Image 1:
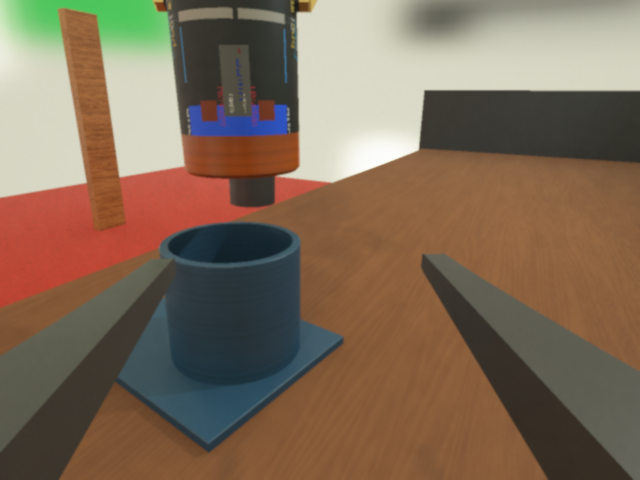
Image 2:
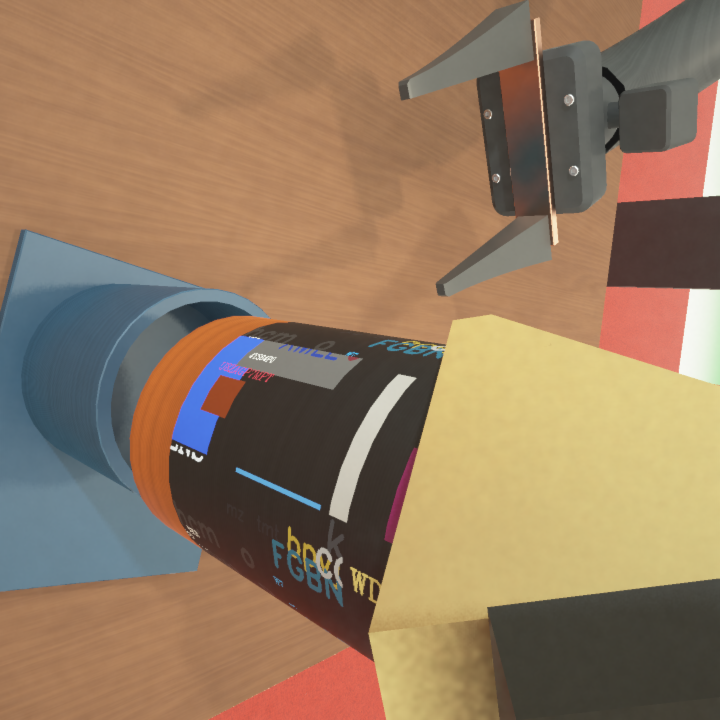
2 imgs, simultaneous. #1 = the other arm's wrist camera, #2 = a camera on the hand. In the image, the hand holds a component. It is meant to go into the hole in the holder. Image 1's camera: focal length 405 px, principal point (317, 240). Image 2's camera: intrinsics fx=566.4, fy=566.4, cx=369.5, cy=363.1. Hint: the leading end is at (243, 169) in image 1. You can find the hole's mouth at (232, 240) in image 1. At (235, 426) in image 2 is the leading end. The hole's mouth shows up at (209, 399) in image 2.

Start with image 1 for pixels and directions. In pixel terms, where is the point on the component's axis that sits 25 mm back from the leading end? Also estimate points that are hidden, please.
(240, 125)
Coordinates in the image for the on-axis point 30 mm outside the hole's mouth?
(229, 189)
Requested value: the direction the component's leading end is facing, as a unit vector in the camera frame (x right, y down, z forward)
[0.01, 0.95, 0.32]
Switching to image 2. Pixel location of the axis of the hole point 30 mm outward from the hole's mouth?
(260, 414)
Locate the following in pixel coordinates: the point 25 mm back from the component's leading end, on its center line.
(290, 446)
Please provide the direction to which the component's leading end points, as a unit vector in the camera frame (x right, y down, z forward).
[-0.74, -0.14, 0.66]
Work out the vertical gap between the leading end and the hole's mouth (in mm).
38.6
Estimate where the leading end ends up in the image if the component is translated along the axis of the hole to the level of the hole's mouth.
(169, 404)
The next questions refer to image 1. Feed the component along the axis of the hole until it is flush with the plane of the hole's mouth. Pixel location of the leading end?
(246, 233)
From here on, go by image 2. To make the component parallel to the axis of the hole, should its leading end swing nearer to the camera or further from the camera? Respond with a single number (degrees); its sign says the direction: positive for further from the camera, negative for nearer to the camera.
1
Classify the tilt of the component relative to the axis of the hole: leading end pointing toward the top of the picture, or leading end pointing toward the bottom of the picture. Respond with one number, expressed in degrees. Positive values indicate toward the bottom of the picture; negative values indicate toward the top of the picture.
-1
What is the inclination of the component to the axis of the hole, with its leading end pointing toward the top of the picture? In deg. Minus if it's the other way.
1
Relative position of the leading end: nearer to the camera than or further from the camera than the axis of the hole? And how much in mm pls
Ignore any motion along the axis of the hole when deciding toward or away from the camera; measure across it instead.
14.5 mm nearer
